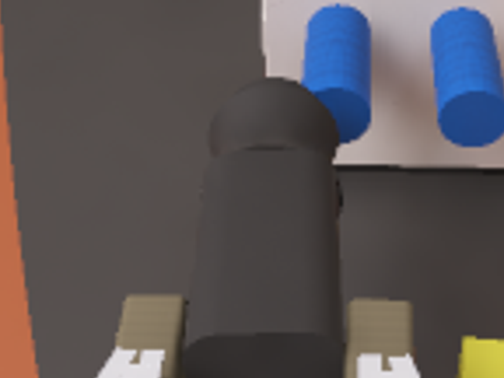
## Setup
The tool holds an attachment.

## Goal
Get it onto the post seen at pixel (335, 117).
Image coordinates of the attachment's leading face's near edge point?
[276, 76]
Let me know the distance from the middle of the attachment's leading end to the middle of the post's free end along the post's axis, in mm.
1 mm
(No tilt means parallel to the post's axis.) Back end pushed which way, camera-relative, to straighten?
Away from the camera.
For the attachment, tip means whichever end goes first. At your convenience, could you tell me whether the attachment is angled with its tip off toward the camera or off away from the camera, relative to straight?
Away
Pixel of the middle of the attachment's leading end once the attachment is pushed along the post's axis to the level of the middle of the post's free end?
[274, 114]
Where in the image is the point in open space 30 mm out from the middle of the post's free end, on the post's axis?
[331, 210]
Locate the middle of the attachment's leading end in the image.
[274, 117]
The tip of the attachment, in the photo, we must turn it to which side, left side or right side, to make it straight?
right
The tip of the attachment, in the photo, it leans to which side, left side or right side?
left
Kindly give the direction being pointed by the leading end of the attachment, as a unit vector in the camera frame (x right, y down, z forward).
[-0.07, -0.73, 0.68]
